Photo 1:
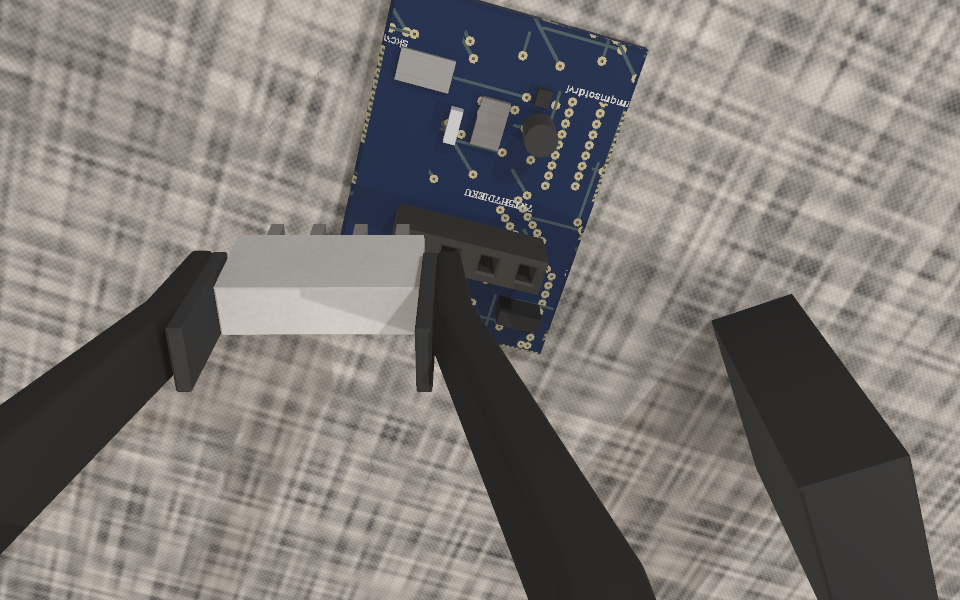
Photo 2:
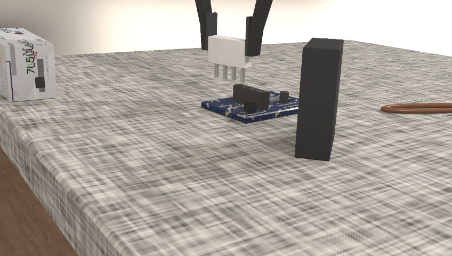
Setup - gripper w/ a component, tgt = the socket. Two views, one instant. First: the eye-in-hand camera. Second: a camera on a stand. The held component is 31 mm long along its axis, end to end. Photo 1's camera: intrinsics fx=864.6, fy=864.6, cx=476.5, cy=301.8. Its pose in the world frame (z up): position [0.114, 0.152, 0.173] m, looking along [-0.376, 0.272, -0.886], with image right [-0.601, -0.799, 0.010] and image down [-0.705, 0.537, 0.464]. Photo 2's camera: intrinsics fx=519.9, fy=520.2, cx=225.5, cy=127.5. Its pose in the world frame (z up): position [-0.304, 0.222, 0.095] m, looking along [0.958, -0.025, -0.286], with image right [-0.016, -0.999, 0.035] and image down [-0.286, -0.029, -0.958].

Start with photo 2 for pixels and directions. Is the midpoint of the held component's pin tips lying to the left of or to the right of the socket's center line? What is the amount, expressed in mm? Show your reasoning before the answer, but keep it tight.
Leading end at [229, 79], socket at [251, 88]
Gap along the axis ≈ 1.8 mm
Pushed straight in, it lands at [229, 81]
Its miss has a component of 22.1 px to the left
Scale that way ≈ 1.38 px/mm
Offset = 22.1 / 1.38 = 16.0 mm
Answer: 16.0 mm left

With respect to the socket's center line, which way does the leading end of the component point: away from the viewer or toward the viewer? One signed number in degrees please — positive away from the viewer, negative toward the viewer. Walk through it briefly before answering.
If it were straight, the component would be seen about 79° from end-on
It's seen about 76° from end-on
Its tail end leans 79 - 76 = 3° toward the viewer, so its leading end points away from the viewer
Answer: 3

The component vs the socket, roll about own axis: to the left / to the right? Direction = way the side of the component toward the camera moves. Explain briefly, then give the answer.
Across its leading end, its midline runs from [215, 76] to [243, 82]
Matched to the socket, that would run from [218, 75] to [240, 82]
So it's rolled about 15° to the right
Answer: right

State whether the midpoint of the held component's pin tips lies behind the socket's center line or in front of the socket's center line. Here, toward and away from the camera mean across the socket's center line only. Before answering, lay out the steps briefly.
Photo 2: leading end at [229, 79], socket at [251, 88]
Photo 1: leading end at [340, 229], socket at [468, 261]
Let g be the gap along the axis, d the offset away from photo 2's camera, and s the offset to the right in photo 2
s ≈ -16.0 mm
In photo 2 it looks 5.9 mm out along the axis: 0.98 g + 0.21 d = 5.9
In photo 1 it looks -6.1 mm out along the axis: 0.42 g - 0.75 d - 0.51 s = -6.1
Solving: g = 1.7 mm, d = 20.0 mm
Answer: behind
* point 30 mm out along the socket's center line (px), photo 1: [468, 336]
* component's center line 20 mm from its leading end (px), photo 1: [327, 280]
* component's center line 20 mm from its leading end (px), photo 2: [229, 52]
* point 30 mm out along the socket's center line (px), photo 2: [253, 45]
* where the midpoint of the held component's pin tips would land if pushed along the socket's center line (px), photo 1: [342, 226]
